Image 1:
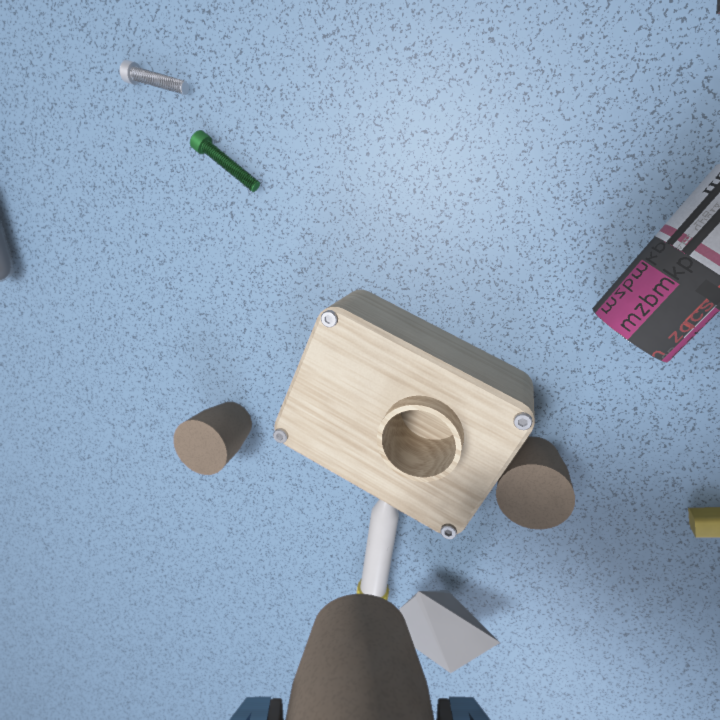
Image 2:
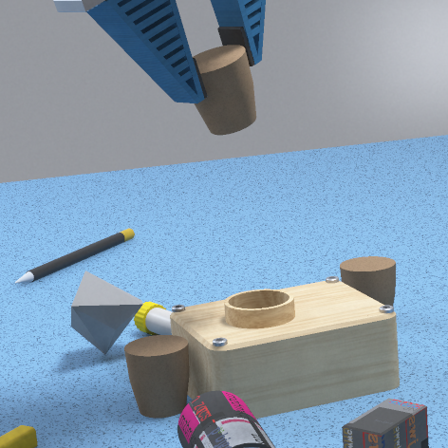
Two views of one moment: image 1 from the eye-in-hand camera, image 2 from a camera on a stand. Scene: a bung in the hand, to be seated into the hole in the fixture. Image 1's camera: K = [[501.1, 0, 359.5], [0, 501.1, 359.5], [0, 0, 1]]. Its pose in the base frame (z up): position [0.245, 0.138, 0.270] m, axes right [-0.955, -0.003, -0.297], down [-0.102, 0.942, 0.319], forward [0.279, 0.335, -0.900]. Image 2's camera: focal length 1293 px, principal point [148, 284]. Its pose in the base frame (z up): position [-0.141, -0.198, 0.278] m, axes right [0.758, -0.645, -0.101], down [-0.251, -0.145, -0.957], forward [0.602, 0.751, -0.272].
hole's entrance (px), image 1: [417, 444]
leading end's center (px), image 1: [359, 630]
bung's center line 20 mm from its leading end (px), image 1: [359, 712]
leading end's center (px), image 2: [233, 123]
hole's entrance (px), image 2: [258, 299]
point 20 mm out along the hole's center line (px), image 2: [255, 259]
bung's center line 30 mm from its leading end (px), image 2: [214, 65]
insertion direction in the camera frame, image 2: [0.10, 0.96, 0.27]
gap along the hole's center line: 86.1 mm
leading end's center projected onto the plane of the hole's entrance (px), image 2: [247, 299]
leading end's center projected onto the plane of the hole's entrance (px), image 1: [424, 455]

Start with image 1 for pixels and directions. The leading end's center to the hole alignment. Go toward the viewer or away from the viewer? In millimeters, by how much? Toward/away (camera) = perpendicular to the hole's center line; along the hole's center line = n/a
toward, 3.8 mm

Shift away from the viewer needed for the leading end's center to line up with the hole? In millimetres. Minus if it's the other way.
-3.8

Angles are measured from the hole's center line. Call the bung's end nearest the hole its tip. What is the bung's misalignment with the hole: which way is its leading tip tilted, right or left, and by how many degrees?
Left, 16.4 degrees

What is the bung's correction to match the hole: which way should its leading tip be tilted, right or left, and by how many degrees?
Right, 16.4 degrees

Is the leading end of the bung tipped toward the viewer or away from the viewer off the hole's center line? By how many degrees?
away, 5.6 deg

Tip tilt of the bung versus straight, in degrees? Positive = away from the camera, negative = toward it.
+5.6°

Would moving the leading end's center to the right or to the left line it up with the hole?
left

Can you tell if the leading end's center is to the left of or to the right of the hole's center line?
right

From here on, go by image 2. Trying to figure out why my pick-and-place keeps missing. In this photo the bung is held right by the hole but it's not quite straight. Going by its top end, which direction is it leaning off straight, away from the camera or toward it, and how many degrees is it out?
Toward the camera, 12.6°

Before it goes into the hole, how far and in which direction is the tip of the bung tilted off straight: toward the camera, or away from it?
12.6° away from the camera
